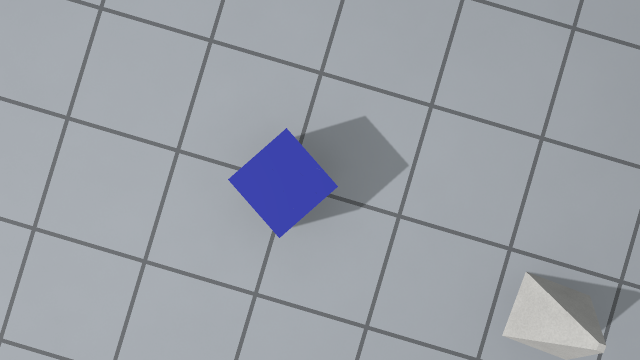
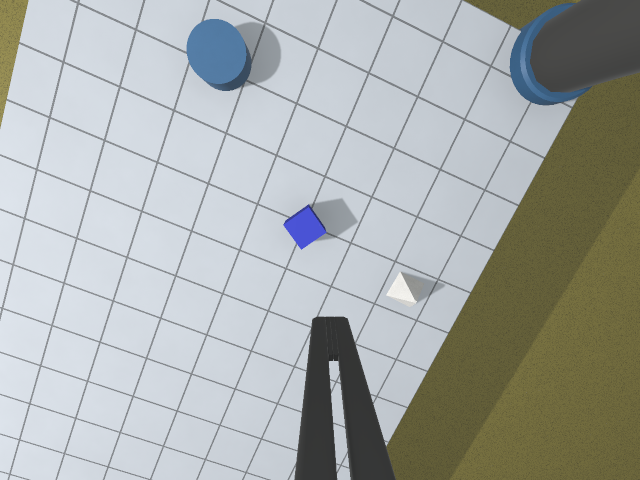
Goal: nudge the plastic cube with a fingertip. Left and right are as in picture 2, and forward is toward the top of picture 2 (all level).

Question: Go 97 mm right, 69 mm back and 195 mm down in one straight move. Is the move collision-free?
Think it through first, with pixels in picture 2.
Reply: Path of the gripper's tip: [329, 319] to [401, 297]
Height above the table: 204 mm to 9 mm
After 206 mm, a finger hits the pyramid at [406, 300].
Answer: No.
